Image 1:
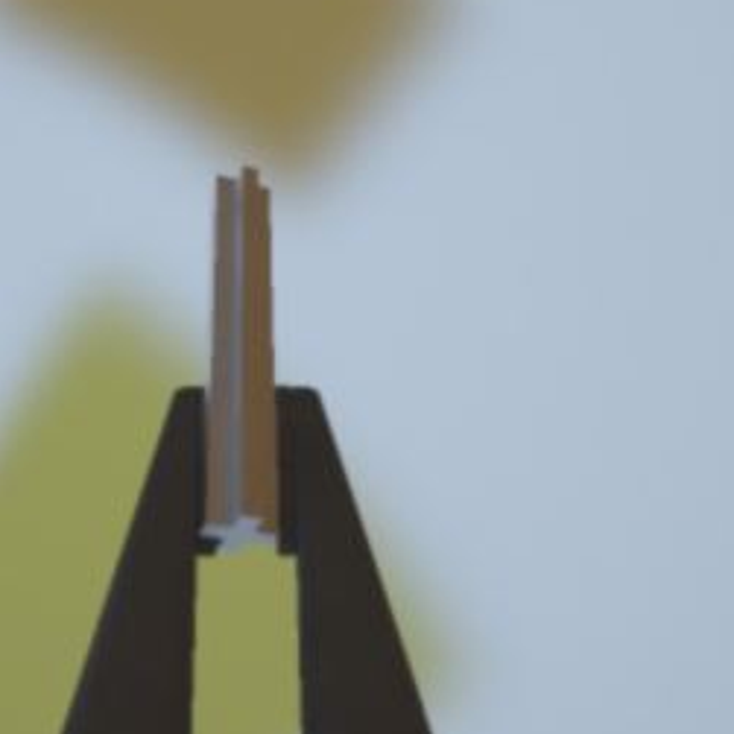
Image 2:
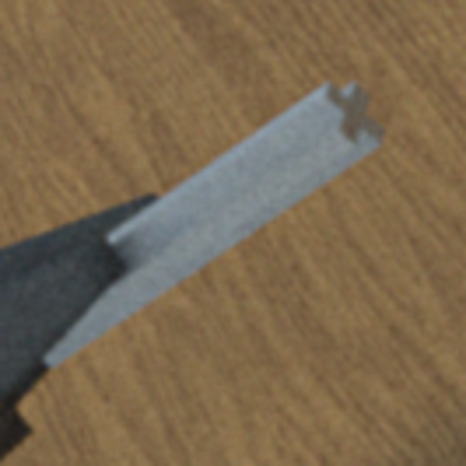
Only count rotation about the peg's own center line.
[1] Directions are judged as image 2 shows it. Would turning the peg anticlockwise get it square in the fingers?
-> No
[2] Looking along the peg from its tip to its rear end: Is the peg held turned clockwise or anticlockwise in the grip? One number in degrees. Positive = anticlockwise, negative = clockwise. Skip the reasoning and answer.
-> 19.7
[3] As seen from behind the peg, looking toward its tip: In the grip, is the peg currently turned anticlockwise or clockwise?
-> Clockwise
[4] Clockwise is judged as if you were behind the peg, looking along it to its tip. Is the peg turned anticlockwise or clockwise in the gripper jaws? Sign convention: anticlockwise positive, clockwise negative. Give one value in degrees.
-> -19.7
